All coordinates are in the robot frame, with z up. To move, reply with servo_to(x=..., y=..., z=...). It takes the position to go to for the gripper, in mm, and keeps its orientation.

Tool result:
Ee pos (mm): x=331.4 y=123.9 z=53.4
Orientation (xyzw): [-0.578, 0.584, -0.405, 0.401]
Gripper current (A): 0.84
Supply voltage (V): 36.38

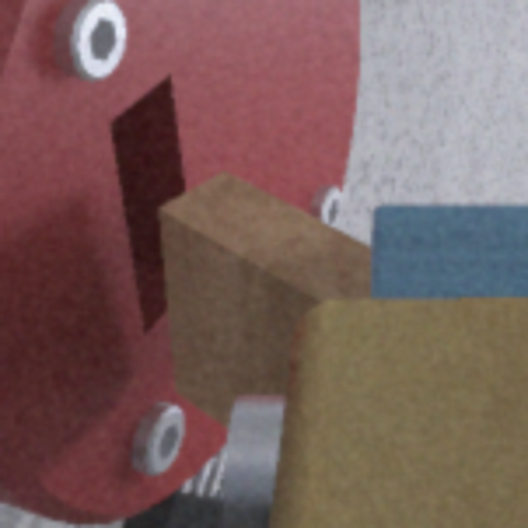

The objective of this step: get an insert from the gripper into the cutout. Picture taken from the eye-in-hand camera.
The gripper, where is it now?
x=331.4 y=123.9 z=53.4

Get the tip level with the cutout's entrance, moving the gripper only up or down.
servo_to(x=331.4, y=123.9, z=48.7)
